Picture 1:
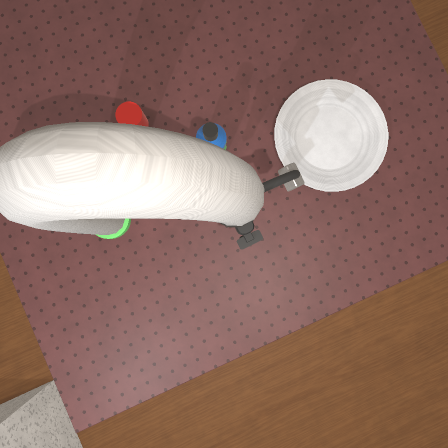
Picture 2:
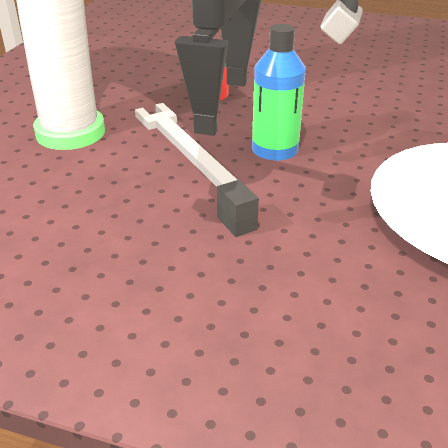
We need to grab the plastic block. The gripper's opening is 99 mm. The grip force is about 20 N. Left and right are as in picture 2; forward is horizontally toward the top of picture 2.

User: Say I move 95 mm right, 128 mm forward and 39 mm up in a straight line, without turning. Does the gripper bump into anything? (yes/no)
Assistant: yes
